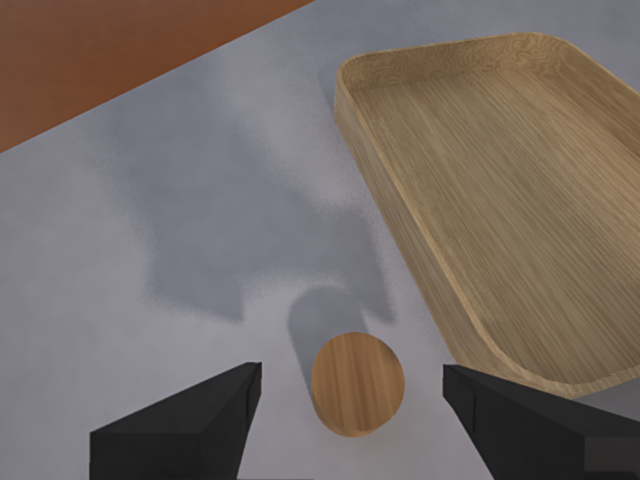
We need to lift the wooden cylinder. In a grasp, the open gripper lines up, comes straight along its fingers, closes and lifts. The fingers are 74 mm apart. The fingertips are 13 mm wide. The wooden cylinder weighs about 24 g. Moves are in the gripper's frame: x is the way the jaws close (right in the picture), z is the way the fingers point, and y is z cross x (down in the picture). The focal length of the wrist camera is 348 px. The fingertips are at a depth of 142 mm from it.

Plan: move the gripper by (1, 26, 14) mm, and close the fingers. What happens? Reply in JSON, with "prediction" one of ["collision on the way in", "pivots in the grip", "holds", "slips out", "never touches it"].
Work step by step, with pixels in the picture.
Open fingertips: (267, 422) and (431, 424)
Their height above the table: 13 mm
Way in: clear.
The fingers overlap it by 17 mm from their tips.
Width at the pads: 40 mm
Once gripped, the pads press on it head-on.
Weight: about 24 g
Center of mass: (354, 385)
The pads can hold that.
Answer: {"prediction": "holds"}
